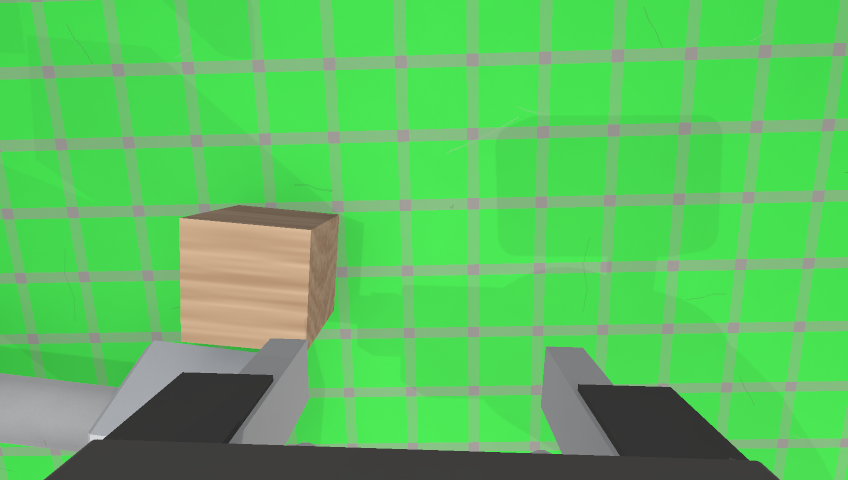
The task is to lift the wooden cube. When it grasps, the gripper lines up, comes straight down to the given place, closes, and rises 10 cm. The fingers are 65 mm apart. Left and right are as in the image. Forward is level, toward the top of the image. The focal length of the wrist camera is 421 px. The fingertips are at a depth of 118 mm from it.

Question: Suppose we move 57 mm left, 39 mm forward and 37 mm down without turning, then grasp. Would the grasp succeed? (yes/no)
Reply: yes

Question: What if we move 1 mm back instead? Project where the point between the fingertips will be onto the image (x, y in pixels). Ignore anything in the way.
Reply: (424, 371)

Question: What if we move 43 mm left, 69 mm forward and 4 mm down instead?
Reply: (260, 117)

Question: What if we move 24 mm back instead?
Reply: (425, 445)
